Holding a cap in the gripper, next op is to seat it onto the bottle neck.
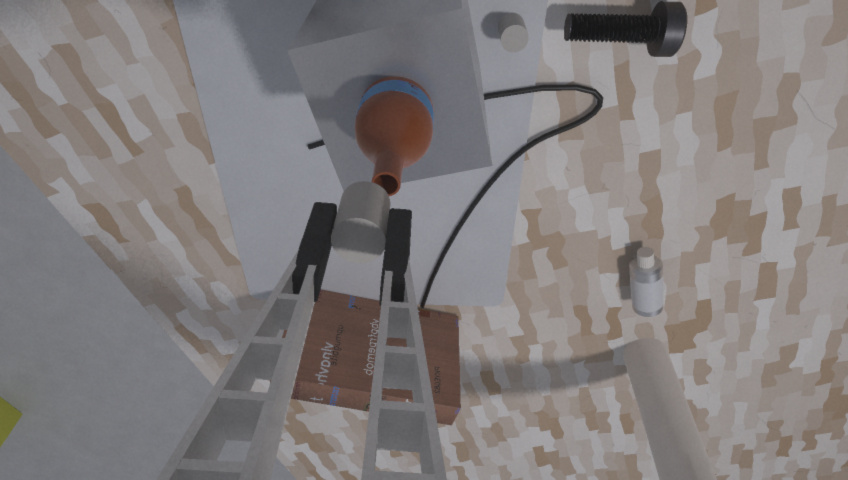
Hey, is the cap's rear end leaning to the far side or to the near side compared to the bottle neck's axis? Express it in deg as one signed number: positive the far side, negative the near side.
-5
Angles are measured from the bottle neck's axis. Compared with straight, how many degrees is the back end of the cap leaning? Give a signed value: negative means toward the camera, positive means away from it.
-5°
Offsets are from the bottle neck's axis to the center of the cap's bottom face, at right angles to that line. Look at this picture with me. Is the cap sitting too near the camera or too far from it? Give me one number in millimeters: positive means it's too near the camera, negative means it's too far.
+7 mm
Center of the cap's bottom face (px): (365, 202)
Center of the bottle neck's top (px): (385, 184)
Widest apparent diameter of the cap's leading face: 50 px
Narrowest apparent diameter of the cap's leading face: 42 px
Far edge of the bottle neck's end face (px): (383, 196)
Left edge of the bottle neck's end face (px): (371, 182)
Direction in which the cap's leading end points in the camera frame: [0.01, -0.56, 0.83]
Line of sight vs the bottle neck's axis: 34°
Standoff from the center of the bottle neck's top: 23 mm
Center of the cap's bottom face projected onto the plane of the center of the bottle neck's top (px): (372, 165)
